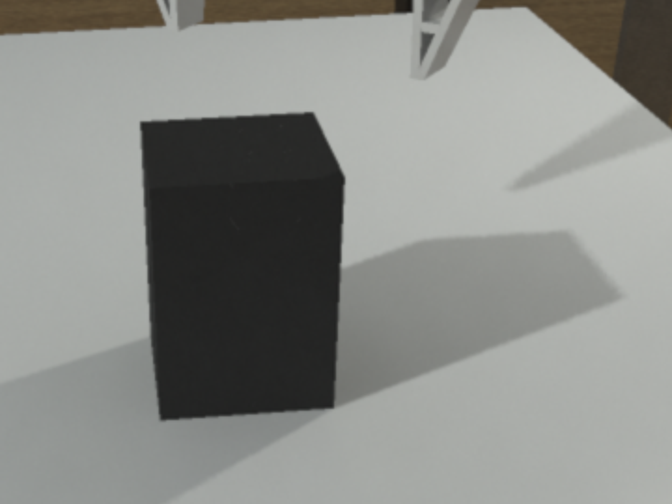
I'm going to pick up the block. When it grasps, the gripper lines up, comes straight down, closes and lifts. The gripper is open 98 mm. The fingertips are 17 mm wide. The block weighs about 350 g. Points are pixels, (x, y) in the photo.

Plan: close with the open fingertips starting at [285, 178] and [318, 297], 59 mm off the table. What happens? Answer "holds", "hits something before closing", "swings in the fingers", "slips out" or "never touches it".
holds
